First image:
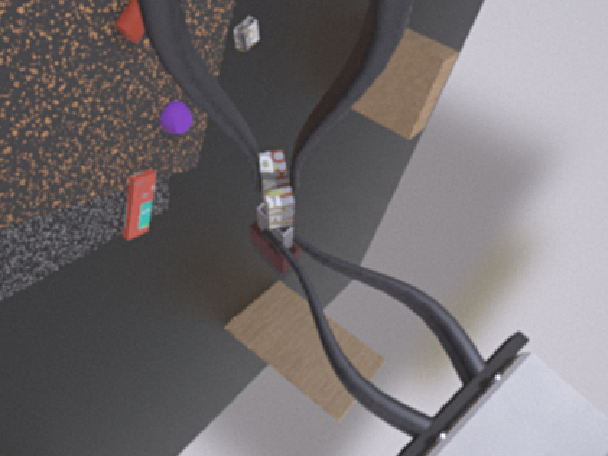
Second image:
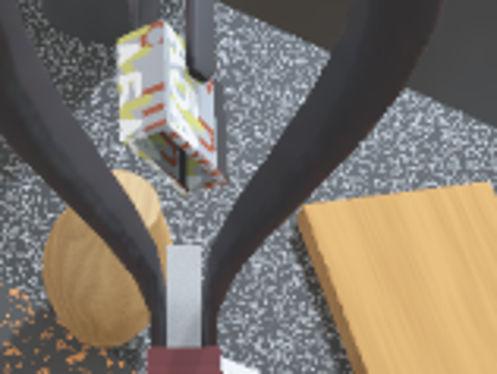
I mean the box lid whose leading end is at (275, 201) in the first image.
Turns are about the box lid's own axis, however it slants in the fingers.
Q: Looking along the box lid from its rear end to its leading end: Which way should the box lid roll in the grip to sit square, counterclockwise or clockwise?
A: clockwise
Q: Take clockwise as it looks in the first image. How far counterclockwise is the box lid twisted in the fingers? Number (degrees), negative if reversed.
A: 11
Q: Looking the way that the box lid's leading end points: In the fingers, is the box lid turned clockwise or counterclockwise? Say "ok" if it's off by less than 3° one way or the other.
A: counterclockwise
